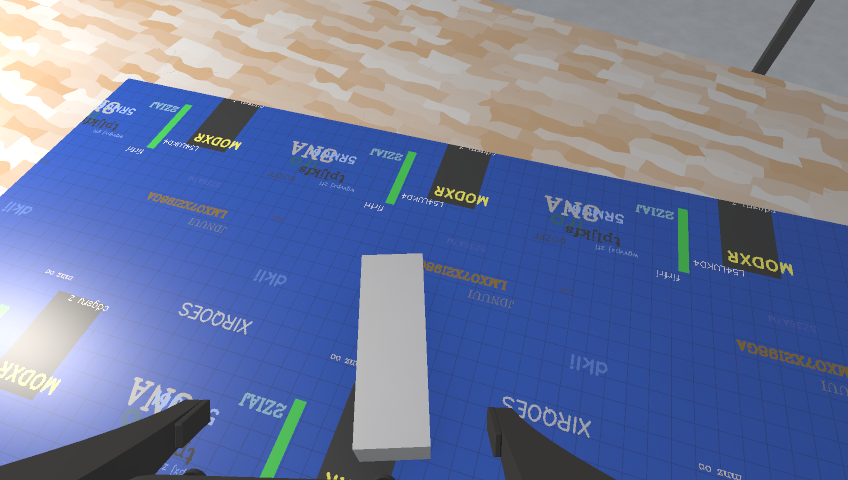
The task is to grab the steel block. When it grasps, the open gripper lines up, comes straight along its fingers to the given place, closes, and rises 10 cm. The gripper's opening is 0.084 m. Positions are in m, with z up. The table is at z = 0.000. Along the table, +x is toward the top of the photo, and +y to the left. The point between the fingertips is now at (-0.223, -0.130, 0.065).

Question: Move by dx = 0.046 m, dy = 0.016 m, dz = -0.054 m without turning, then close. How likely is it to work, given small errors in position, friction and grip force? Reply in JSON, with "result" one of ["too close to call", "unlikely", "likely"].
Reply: {"result": "too close to call"}
